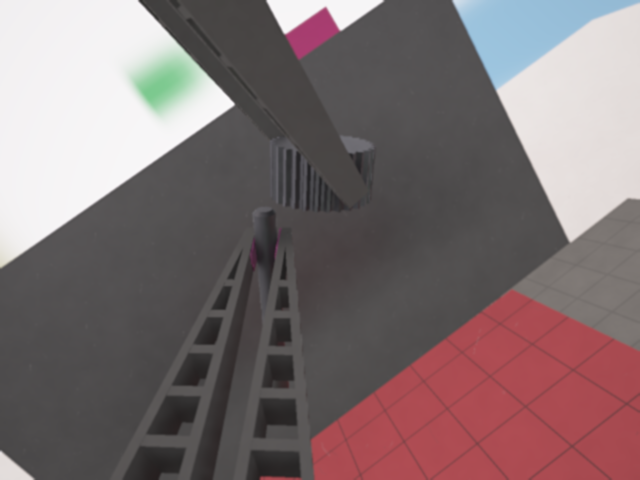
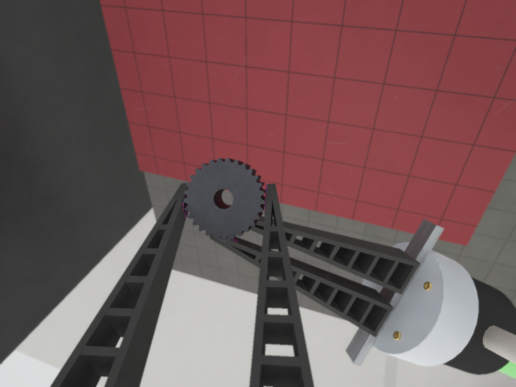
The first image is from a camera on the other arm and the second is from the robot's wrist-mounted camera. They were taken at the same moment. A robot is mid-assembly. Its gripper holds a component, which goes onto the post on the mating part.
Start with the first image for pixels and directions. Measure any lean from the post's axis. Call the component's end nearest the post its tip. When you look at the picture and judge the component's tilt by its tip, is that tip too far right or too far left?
The tip is too far left.
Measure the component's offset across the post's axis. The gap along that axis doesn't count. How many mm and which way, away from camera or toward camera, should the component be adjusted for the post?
2.3 mm toward the camera.
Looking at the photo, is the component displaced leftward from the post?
No
